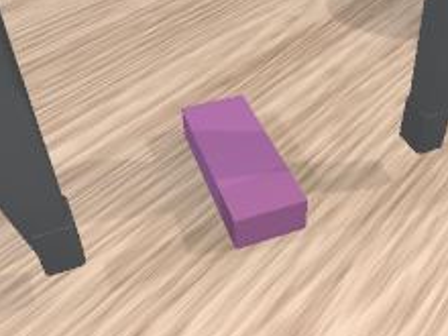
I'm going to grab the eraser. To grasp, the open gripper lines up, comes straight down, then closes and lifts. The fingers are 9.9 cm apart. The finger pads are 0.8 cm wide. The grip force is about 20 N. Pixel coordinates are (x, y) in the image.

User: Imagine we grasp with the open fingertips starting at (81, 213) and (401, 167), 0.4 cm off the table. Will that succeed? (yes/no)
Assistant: yes
